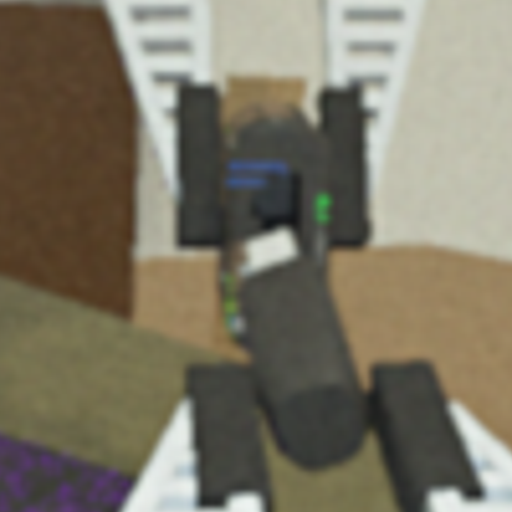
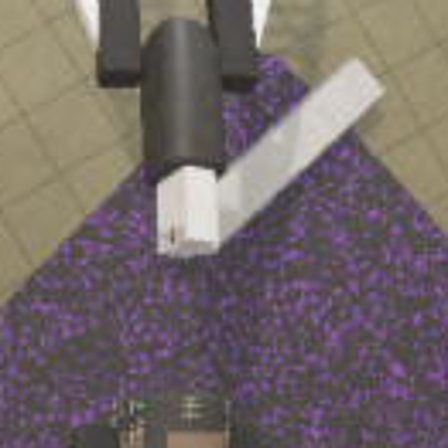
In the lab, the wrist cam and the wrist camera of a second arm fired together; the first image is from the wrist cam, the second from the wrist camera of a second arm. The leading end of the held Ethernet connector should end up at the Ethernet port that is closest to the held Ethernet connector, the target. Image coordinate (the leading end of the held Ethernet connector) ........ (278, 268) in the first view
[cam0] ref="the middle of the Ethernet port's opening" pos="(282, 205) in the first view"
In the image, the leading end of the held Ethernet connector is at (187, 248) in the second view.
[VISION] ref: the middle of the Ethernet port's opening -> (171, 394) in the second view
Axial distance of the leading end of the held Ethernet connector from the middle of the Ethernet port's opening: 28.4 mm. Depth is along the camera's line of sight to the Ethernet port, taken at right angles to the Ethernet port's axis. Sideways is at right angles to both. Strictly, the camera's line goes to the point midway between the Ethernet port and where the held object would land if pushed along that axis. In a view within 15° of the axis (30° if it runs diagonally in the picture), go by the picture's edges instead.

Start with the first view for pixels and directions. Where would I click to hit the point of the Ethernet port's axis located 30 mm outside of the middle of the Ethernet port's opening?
(305, 255)
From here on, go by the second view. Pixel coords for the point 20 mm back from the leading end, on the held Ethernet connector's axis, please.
(183, 154)
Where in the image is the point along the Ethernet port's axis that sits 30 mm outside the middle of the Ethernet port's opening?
(169, 238)
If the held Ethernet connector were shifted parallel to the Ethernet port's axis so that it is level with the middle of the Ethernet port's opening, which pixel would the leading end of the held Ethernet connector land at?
(189, 394)
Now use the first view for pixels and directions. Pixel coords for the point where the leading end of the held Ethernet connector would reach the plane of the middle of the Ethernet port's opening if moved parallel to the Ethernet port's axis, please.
(259, 219)
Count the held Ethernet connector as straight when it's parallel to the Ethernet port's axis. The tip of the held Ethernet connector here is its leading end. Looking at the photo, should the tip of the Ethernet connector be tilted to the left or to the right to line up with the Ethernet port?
To the left.
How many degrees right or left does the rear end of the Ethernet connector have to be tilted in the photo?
3° right.
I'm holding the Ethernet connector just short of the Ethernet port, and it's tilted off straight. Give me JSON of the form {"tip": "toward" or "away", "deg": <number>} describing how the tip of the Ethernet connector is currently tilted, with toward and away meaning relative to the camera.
{"tip": "toward", "deg": 6}
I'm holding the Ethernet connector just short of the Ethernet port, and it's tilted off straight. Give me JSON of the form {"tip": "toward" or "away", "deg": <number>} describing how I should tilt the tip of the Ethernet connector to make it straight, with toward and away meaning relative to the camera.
{"tip": "away", "deg": 6}
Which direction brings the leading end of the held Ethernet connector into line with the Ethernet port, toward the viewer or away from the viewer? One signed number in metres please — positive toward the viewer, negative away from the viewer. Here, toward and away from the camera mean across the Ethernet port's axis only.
0.0007
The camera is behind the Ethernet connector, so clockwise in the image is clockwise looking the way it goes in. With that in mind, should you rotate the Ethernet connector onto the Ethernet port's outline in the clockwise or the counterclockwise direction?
Rotate it in the clockwise direction.
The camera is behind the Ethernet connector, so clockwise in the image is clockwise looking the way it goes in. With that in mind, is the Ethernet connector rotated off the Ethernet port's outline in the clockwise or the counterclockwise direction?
It's rotated off in the counterclockwise direction.
